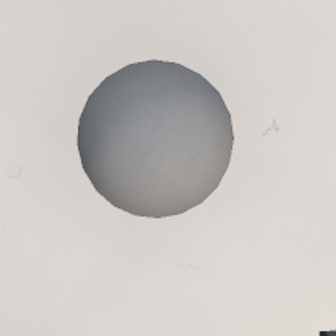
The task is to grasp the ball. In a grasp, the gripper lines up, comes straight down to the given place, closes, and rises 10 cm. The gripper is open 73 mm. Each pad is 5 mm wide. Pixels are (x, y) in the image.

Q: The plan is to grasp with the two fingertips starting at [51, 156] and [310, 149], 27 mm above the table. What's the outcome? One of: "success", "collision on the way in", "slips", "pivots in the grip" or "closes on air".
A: success
